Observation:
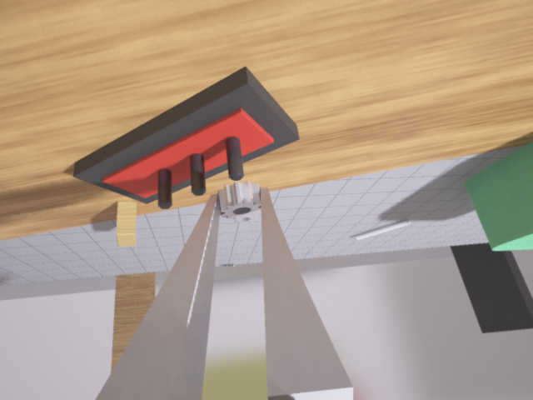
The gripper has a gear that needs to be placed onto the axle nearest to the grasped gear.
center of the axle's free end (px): (236, 178)
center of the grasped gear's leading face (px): (239, 190)
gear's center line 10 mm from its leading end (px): (241, 206)
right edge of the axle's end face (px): (242, 177)
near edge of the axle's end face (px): (236, 175)
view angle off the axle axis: 62°
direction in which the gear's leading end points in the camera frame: [-0.17, -0.90, 0.39]
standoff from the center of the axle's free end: 8 mm
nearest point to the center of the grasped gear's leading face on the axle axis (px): (237, 190)
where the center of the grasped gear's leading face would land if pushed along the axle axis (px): (237, 178)
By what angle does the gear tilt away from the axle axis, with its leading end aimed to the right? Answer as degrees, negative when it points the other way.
-2
